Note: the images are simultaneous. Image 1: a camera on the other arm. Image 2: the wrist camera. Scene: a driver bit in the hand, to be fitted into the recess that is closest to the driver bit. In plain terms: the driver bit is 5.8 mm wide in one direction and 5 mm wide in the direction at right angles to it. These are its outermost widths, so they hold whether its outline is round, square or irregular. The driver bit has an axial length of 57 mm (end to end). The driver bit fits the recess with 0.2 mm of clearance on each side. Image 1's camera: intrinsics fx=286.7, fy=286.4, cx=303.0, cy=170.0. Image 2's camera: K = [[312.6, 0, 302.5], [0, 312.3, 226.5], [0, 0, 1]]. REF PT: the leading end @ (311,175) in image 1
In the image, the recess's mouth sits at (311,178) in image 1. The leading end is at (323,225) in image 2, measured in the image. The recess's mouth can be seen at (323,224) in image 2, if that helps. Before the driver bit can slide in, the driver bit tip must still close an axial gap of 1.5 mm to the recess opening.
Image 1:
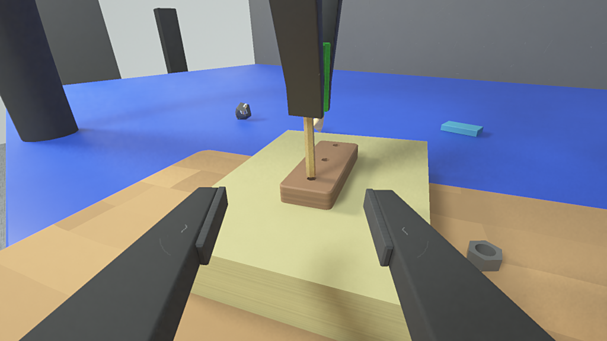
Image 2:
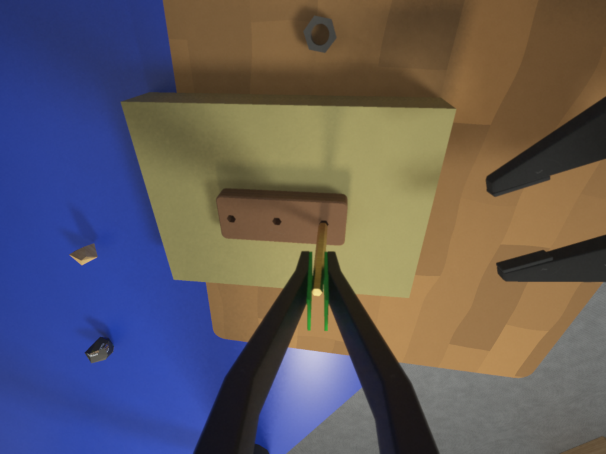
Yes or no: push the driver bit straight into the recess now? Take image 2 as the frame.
Yes. It's lined up and straight, so push it straight in.
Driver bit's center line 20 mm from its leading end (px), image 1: (309,144)
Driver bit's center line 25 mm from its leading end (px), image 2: (320,250)
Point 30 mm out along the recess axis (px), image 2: (320,253)
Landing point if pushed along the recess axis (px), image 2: (323,224)
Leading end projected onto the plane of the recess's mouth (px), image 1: (311,178)
